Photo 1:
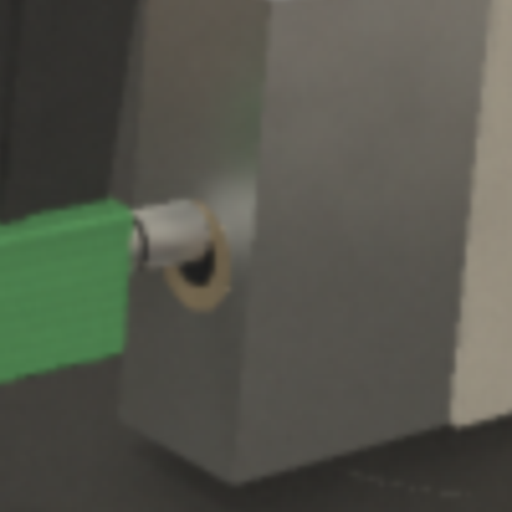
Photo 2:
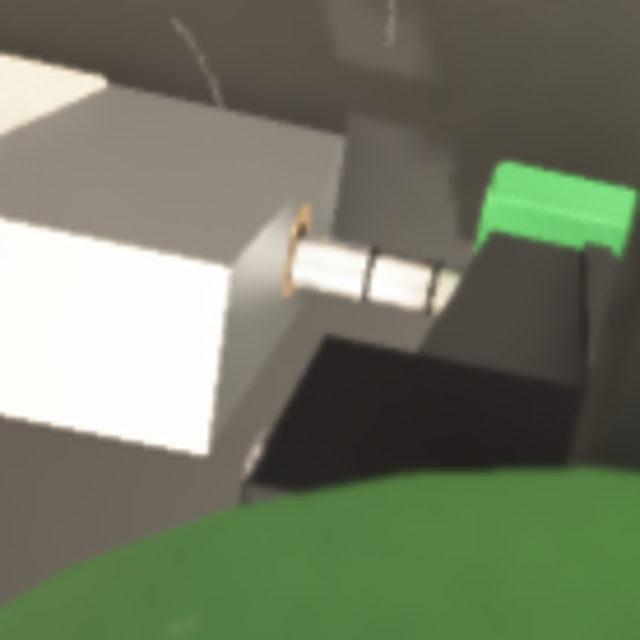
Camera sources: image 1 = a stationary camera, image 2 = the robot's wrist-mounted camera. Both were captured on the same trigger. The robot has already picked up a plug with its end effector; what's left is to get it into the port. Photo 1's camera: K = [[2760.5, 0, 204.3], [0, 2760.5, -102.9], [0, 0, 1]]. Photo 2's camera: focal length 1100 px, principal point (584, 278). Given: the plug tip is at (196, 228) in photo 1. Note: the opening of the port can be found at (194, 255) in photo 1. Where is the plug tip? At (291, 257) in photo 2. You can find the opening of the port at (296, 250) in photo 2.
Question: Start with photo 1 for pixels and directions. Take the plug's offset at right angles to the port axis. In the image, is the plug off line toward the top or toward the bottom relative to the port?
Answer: Toward the top
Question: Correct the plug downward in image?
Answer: Yes
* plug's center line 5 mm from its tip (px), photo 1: (159, 236)
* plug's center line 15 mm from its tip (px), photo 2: (417, 284)
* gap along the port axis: 0.1 mm
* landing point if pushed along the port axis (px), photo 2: (290, 257)
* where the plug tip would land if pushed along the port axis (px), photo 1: (197, 228)
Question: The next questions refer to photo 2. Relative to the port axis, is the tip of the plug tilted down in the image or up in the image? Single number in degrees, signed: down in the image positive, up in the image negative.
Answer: 0
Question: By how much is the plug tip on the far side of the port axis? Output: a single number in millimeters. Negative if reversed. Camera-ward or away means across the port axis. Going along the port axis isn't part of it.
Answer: -2.8
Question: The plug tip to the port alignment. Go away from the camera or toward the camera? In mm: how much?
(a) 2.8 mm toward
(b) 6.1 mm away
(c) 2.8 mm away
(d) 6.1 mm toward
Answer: c
